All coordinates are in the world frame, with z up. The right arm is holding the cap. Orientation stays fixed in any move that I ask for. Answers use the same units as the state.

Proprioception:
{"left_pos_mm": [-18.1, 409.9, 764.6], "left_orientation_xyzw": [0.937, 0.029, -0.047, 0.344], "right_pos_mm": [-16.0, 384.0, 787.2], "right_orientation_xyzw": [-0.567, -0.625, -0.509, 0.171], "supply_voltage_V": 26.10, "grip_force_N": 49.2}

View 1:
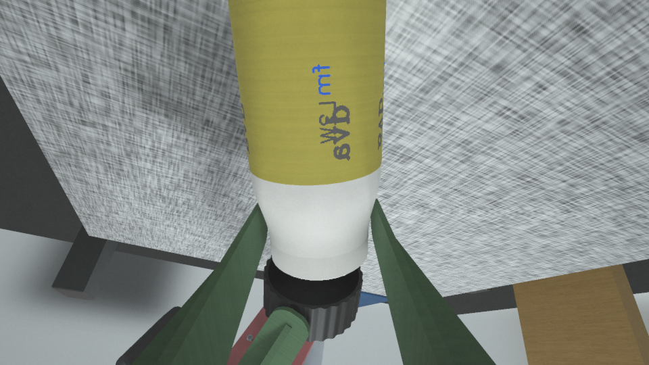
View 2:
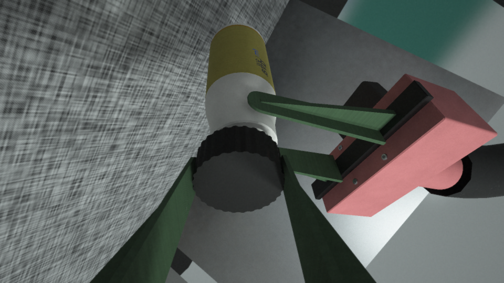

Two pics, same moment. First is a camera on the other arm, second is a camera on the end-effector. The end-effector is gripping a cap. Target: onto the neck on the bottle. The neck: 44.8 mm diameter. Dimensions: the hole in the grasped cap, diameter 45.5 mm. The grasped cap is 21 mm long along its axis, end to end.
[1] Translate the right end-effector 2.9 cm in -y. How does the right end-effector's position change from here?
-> [0.0, -29.0, 0.0]
